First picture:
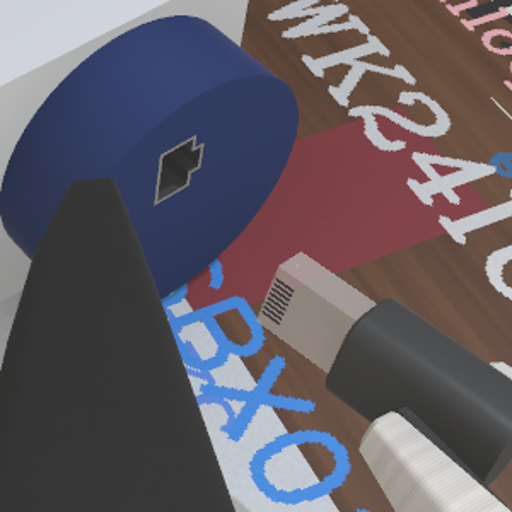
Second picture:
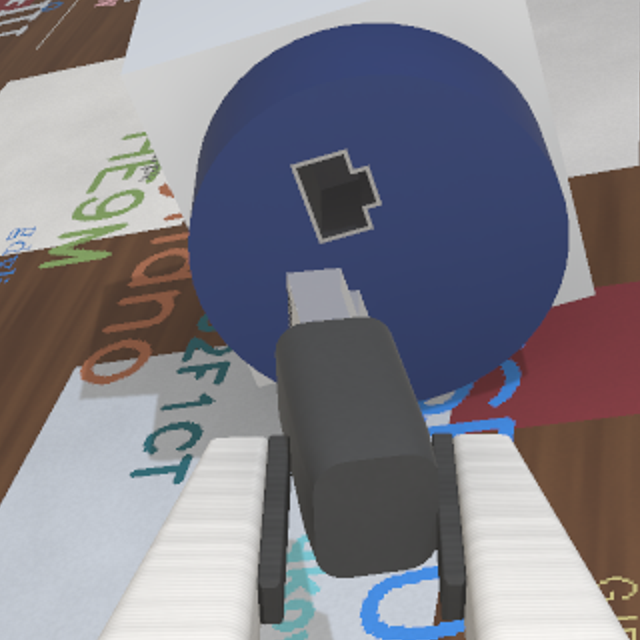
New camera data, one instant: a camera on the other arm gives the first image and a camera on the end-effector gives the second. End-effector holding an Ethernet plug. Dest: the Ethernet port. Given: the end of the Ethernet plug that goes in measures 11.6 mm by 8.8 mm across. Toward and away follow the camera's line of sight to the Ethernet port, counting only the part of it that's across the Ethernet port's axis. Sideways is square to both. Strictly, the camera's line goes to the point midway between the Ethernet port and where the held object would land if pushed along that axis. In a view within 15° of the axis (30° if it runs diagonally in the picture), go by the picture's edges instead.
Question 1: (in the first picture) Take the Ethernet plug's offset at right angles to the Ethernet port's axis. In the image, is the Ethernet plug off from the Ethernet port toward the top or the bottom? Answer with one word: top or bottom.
bottom
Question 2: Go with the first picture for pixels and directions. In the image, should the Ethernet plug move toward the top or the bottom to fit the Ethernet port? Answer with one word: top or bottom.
top
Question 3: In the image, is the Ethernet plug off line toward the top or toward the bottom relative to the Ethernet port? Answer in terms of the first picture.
Toward the bottom
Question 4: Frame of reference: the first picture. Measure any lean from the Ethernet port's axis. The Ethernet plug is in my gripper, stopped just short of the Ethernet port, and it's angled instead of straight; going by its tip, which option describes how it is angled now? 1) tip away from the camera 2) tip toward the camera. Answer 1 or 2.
2
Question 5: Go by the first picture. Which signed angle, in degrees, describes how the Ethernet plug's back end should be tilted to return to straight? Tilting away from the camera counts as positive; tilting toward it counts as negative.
-3.9°
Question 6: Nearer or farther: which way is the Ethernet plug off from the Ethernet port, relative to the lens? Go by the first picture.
Nearer
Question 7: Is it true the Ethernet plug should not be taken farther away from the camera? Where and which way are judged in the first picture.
No
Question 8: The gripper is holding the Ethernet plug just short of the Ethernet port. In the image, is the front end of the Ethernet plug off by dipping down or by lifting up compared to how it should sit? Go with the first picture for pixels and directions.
down
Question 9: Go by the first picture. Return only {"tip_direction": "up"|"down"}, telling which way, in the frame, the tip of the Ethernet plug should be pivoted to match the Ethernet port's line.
{"tip_direction": "up"}
